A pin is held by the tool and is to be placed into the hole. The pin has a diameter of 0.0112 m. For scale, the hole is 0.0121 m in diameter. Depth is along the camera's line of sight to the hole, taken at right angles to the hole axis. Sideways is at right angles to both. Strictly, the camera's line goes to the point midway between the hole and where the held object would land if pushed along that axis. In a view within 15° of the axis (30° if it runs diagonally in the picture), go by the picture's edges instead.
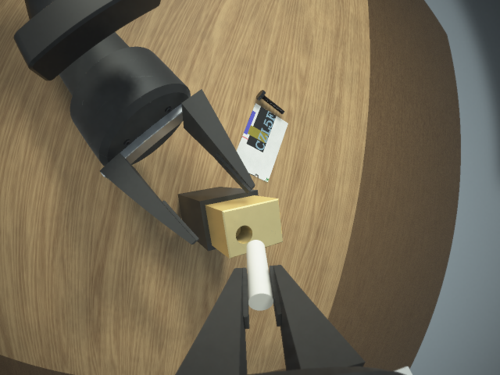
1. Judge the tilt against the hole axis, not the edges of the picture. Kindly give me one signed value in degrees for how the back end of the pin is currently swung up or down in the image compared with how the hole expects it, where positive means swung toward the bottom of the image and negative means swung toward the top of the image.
+26.5°
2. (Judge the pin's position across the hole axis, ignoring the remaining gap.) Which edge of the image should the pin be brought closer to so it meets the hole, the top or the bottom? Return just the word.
top
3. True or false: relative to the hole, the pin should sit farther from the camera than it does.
False
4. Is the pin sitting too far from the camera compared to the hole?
Yes
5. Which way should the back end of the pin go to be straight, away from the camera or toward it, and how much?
Away from the camera, 14.5 degrees.
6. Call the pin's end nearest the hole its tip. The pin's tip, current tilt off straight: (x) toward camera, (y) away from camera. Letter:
y
